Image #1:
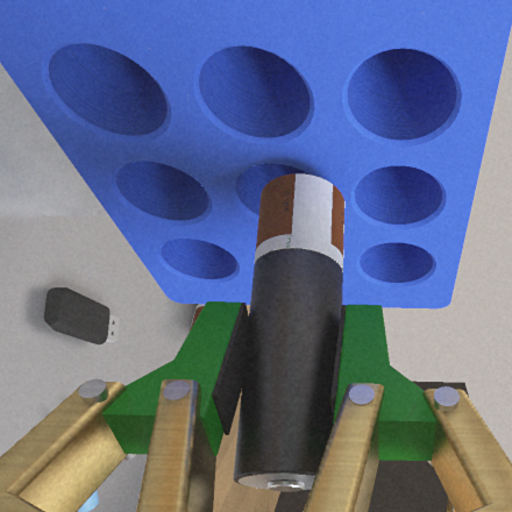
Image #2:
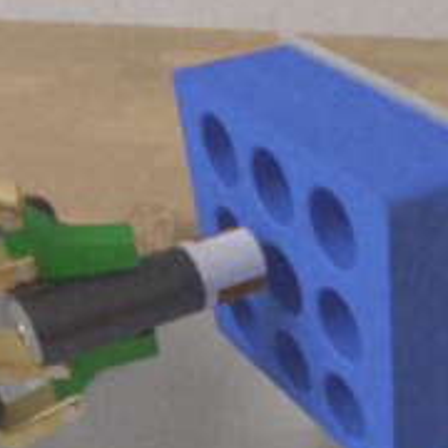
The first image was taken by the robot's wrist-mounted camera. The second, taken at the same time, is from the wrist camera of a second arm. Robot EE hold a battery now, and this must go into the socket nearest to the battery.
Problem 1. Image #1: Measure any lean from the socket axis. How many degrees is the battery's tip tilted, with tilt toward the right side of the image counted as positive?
-2°
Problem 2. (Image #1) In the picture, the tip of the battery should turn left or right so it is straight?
right
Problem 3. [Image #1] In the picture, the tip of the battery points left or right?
left
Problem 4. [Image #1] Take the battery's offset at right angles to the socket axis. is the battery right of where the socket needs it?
yes
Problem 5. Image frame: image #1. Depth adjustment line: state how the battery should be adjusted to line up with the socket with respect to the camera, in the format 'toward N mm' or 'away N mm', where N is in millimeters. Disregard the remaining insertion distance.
away 8.3 mm
